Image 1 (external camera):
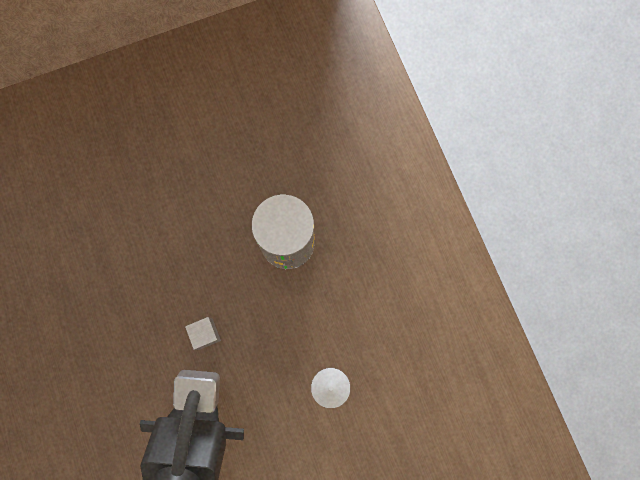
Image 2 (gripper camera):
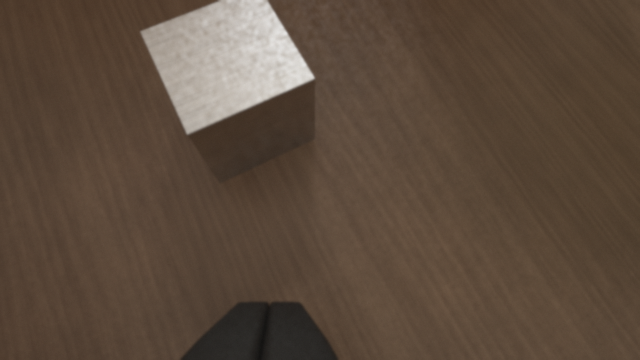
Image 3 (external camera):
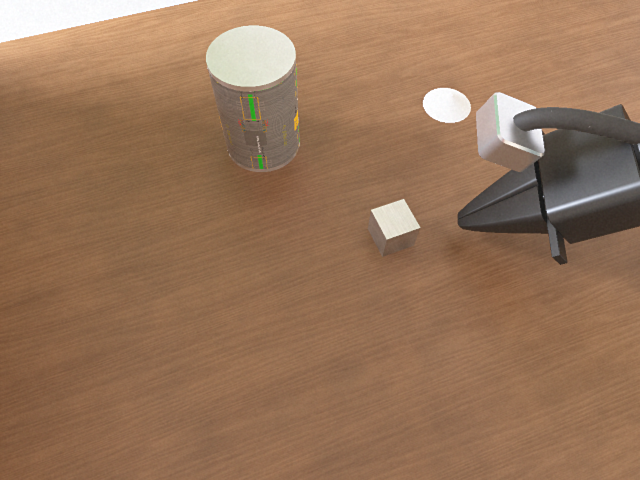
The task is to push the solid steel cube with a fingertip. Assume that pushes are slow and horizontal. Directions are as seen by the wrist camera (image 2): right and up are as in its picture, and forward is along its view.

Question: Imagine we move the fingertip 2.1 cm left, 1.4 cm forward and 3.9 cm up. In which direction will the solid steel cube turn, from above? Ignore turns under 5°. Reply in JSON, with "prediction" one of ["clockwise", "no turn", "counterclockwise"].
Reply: {"prediction": "clockwise"}

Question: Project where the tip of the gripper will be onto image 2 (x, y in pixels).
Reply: [196, 141]

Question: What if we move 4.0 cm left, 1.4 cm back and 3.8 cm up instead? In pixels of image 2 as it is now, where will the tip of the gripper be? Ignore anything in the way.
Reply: [43, 129]

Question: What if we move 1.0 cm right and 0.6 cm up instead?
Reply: [317, 285]

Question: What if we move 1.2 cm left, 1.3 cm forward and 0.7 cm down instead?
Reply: [228, 322]

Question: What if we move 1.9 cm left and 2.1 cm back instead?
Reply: [138, 355]
